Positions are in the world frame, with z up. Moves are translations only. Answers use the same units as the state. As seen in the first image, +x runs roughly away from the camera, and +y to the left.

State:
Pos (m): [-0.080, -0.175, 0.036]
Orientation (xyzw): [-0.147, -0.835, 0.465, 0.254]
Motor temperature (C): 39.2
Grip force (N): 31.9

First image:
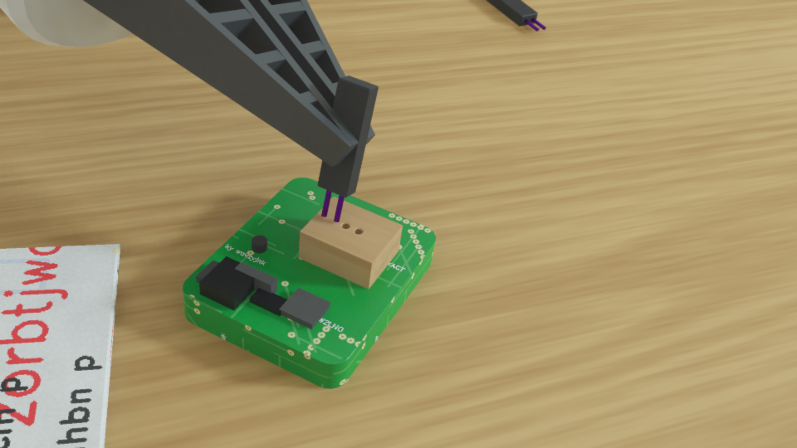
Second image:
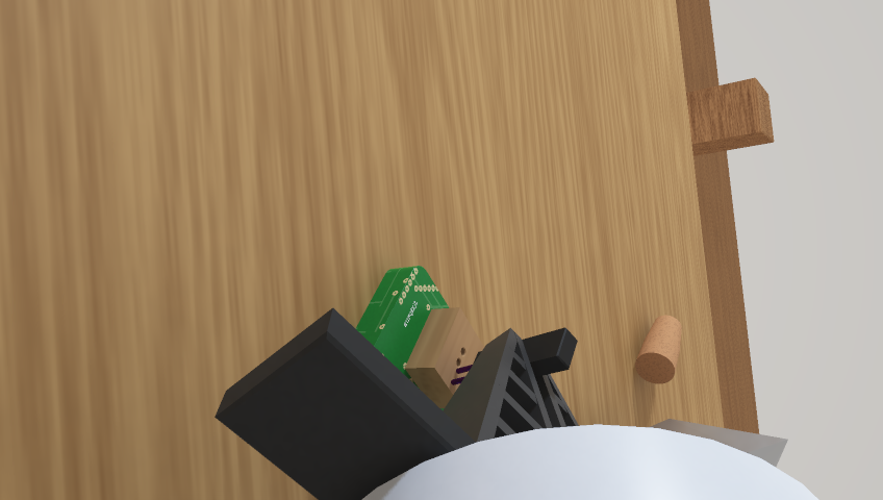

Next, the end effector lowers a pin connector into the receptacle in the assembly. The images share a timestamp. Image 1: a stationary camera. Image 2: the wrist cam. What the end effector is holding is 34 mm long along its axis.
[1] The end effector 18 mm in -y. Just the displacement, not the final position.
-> [0.000, -0.018, 0.000]

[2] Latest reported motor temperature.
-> 39.2 C

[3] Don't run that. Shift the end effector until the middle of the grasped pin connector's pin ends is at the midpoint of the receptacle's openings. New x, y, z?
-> [-0.083, -0.180, 0.036]
